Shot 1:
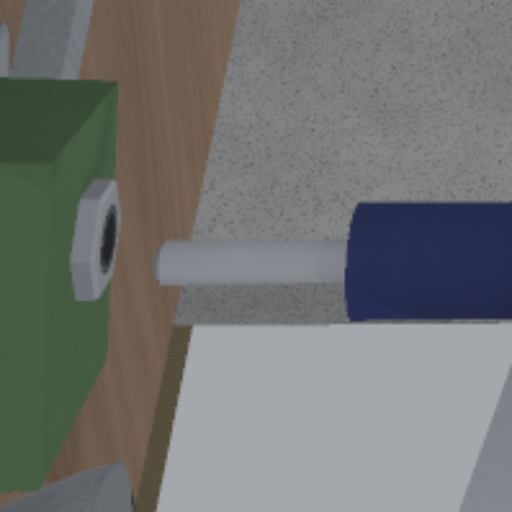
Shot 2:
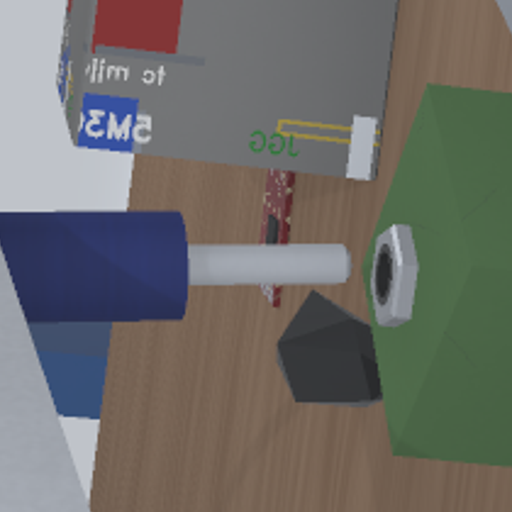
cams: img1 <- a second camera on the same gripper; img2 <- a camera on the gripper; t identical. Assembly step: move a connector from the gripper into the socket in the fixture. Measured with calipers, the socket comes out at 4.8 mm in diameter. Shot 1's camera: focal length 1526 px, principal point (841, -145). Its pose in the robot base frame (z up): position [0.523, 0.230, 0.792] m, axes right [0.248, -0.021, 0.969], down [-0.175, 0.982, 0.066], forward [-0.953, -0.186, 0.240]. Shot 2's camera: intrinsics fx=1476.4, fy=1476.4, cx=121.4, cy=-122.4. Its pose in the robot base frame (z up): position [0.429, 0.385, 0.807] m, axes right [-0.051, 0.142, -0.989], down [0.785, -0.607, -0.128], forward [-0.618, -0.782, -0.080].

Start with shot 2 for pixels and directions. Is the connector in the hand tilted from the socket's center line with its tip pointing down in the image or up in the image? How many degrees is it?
6° up
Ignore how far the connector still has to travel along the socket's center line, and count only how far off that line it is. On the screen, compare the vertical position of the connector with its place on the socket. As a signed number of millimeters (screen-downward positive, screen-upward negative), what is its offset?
-0.7 mm
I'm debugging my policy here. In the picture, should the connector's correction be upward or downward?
Downward
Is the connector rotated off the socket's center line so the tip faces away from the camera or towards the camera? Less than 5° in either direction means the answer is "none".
none
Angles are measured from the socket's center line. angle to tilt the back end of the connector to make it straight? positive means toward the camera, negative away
-2°
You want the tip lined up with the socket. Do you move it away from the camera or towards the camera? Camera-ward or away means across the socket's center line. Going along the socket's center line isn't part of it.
Away
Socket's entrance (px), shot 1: (108, 239)
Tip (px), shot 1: (157, 263)
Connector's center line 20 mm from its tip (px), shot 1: (377, 261)
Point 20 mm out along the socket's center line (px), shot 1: (332, 240)
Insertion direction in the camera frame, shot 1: [-0.97, -0.07, -0.24]
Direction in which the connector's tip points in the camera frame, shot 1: [-0.99, -0.03, -0.13]
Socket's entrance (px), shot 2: (383, 274)
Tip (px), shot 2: (347, 263)
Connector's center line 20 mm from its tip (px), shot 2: (159, 265)
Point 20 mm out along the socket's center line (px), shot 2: (198, 254)
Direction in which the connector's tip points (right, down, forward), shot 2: [0.99, 0.03, 0.13]
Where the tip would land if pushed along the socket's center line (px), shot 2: (389, 268)
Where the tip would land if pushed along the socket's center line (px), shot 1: (105, 263)
